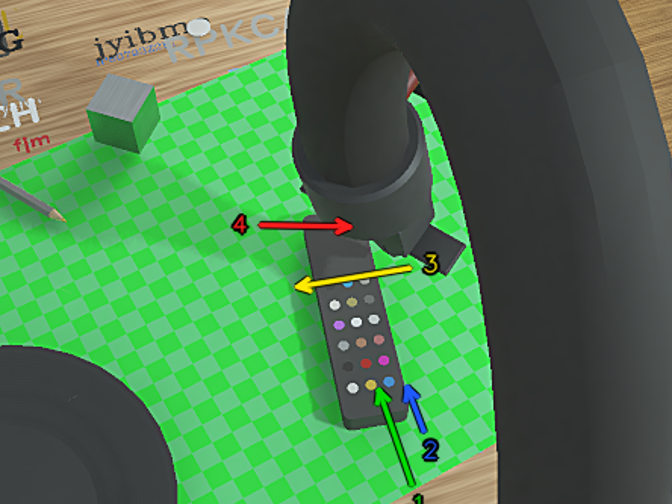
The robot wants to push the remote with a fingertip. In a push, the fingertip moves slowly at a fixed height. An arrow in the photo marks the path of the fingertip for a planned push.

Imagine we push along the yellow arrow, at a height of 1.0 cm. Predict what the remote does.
It slides, and turns counterclockwise by about 40° (seen from above).
